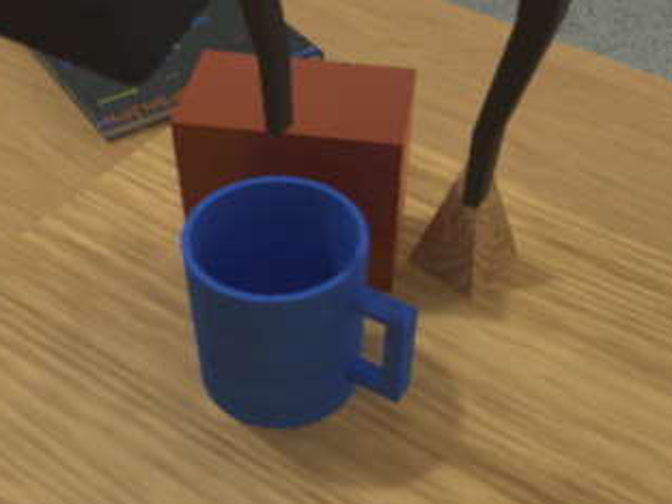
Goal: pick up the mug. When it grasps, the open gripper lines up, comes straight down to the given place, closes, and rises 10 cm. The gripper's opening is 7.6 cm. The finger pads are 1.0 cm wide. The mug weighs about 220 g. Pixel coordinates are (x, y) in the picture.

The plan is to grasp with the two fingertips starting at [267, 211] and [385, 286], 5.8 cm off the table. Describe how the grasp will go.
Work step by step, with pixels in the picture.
Way in: clear.
The fingers overlap it by 2.8 cm from their tips.
They meet a corner or a slope.
That's too steep for friction to hold.
Answer: It slips out as the fingers close.
